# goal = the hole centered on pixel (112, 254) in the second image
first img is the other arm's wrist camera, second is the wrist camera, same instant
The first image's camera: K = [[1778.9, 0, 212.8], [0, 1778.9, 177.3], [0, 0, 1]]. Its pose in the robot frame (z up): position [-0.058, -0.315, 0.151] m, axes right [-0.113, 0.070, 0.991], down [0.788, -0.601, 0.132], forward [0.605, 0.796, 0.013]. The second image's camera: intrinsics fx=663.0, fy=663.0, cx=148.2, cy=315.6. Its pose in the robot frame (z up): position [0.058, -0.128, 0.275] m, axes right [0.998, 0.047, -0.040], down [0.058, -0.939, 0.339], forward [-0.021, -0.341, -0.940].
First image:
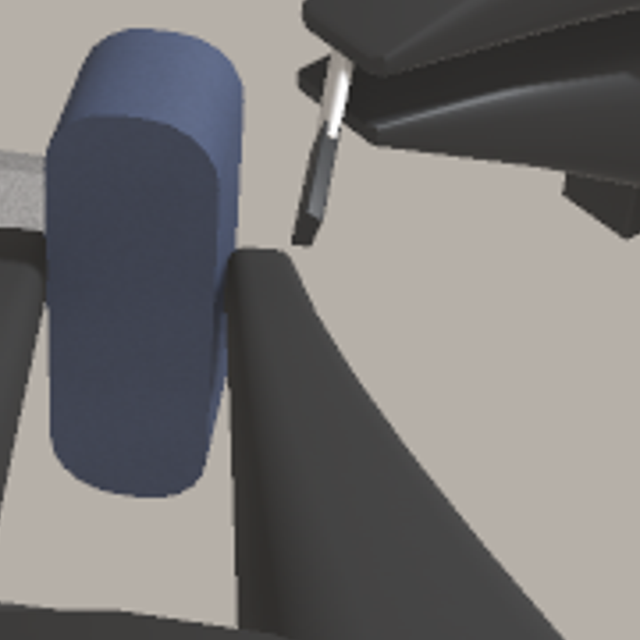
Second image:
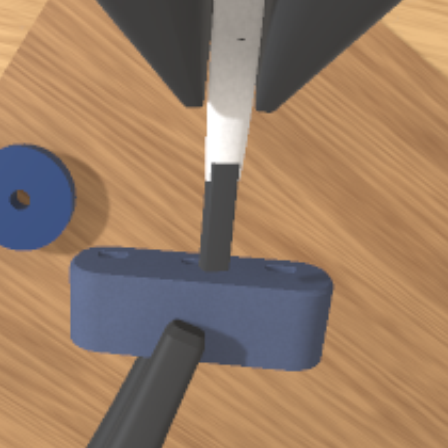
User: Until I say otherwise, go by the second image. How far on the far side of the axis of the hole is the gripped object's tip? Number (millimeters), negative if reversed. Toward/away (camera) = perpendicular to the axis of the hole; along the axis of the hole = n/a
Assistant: -20.3
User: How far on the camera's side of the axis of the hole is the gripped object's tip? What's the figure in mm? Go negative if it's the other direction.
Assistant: 20.3
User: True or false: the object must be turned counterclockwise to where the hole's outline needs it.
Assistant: False
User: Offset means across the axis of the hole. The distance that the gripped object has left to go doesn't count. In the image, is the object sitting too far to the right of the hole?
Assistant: Yes
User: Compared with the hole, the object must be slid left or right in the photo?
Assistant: Left
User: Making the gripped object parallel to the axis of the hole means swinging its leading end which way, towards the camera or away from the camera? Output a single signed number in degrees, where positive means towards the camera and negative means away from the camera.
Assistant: 0
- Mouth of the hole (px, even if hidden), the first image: (137, 86)
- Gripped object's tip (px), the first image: (307, 231)
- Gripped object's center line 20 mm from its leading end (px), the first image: (327, 130)
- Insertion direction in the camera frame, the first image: [-0.17, 0.59, -0.79]
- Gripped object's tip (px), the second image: (214, 269)
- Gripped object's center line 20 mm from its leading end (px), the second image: (225, 150)
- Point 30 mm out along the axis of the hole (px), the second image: (116, 100)
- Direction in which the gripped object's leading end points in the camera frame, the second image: [-0.04, 0.90, 0.43]
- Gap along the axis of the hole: 5.9 mm
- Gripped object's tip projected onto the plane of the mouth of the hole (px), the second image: (211, 300)
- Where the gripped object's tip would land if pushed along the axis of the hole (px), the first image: (300, 264)
